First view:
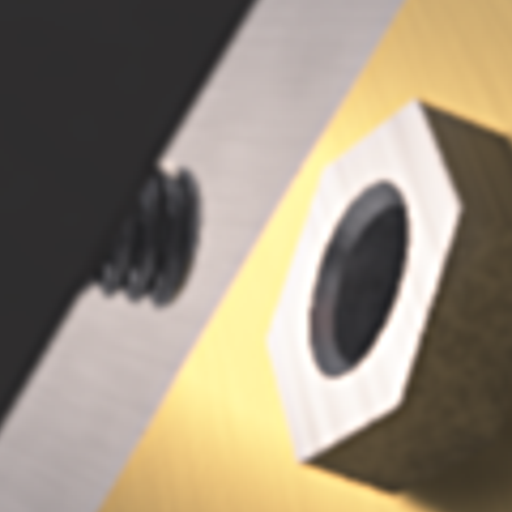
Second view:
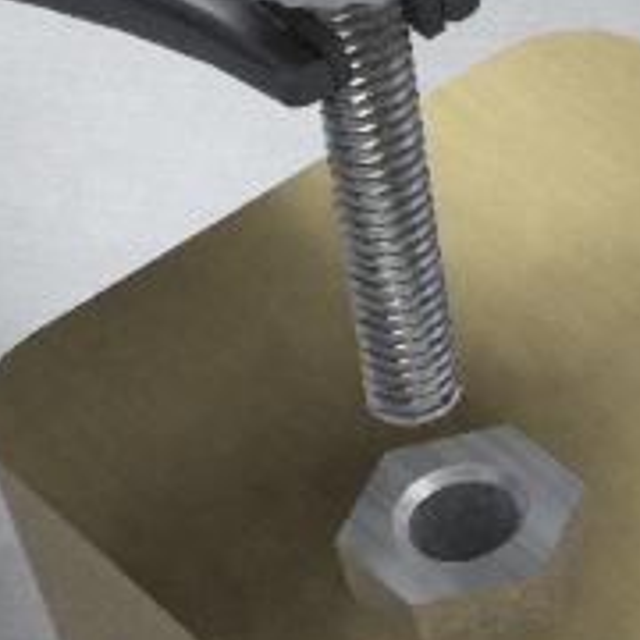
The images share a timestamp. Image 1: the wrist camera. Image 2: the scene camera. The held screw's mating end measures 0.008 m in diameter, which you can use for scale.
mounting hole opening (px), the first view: [357, 278]
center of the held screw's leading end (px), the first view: [177, 237]
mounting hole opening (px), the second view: [460, 512]
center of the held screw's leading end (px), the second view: [413, 398]
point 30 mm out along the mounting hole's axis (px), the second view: [391, 256]
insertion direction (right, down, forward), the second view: [0.05, 0.72, 0.69]
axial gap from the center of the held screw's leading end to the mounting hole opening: 11.9 mm
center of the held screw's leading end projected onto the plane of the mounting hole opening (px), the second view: [440, 496]
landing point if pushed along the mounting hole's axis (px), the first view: [367, 308]

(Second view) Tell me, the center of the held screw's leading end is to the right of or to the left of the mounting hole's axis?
left

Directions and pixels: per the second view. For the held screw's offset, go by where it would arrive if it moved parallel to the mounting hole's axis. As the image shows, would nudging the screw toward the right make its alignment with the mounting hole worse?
No

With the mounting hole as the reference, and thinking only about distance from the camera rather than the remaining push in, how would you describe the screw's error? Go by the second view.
Further from the camera than the target

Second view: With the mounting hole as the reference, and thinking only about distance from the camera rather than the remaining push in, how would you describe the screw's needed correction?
Closer to the camera

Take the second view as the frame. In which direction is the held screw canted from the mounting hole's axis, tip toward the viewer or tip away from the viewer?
toward

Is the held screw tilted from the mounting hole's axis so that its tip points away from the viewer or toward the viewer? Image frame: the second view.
toward

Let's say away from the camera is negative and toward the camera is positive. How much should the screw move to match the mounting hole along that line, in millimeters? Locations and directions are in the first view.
-2.5 mm
